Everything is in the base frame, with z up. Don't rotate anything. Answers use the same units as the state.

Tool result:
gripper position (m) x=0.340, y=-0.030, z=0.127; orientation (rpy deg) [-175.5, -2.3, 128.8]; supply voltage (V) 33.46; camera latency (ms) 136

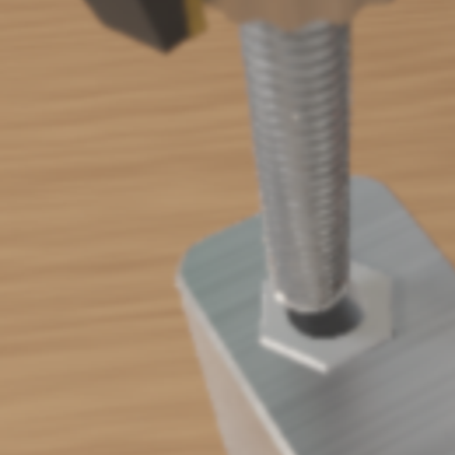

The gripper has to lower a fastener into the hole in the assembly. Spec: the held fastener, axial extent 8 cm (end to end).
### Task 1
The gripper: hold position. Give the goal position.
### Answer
x=0.340, y=-0.030, z=0.127
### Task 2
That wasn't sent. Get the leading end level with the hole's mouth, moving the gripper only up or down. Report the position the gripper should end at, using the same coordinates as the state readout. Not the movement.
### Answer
x=0.340, y=-0.030, z=0.117
